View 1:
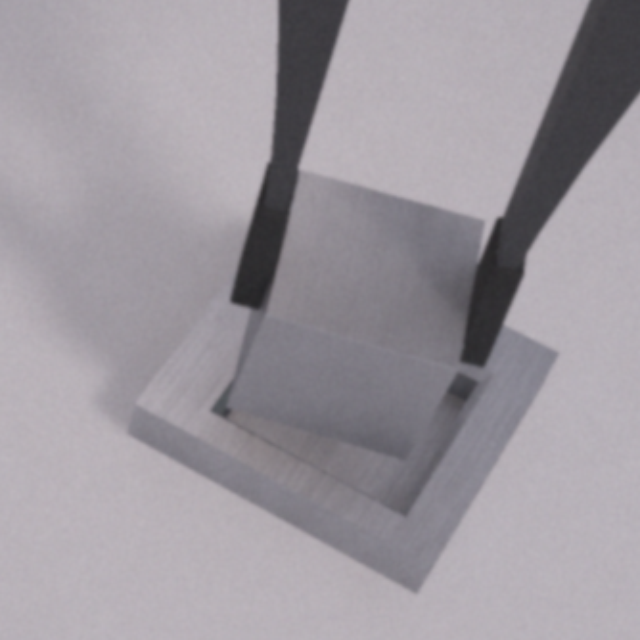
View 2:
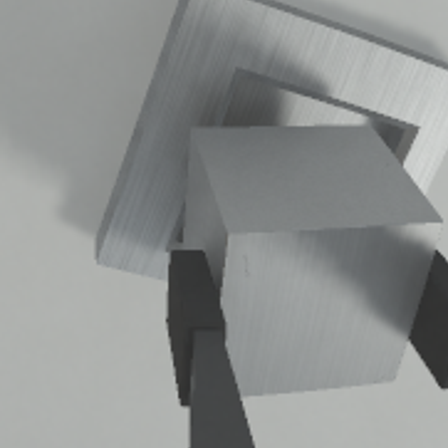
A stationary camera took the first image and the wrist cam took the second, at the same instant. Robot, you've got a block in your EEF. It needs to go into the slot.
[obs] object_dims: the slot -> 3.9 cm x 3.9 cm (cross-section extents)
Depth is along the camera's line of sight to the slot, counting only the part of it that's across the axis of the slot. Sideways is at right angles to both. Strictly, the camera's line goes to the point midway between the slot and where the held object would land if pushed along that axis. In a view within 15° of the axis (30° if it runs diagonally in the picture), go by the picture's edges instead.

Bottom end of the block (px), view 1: (331, 361)
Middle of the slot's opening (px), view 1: (353, 392)
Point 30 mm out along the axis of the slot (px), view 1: (389, 300)
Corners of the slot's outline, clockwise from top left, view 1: (308, 288), (481, 376), (400, 505), (222, 409)
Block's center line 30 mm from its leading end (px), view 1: (371, 278)
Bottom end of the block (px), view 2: (272, 205)
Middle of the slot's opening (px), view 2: (293, 190)
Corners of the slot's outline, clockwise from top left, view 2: (242, 79), (409, 132), (335, 284), (176, 245)
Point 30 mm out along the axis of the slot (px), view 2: (333, 266)
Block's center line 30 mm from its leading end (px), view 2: (315, 301)
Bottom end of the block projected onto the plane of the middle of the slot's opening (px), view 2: (265, 189)
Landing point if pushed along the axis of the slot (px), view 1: (322, 383)

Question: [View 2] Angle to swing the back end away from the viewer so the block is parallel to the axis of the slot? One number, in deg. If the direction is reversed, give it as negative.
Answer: -5.4

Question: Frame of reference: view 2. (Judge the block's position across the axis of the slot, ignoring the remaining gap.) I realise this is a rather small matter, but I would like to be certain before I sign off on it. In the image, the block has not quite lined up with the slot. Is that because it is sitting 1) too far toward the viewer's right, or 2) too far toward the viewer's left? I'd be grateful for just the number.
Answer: 2

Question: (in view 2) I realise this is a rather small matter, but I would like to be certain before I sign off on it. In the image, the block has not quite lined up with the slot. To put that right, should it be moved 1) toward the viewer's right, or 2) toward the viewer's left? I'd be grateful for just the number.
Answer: 1

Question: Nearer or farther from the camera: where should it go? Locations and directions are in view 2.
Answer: farther

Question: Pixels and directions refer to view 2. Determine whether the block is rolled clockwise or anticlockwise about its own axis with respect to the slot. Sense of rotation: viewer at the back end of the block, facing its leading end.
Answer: Anticlockwise

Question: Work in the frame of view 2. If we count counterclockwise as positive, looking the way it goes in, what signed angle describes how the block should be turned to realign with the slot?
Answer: -17.0°

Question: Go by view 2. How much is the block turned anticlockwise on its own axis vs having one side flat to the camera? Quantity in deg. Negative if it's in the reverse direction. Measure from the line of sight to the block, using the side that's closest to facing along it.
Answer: -27.3

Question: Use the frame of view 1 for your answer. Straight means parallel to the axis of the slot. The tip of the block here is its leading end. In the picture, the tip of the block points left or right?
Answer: left

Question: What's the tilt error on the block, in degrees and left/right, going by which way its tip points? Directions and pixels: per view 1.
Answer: 3.0° left

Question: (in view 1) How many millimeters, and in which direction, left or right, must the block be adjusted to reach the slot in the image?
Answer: 6 mm, right

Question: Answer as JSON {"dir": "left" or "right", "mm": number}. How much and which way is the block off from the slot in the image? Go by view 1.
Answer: {"dir": "left", "mm": 6}
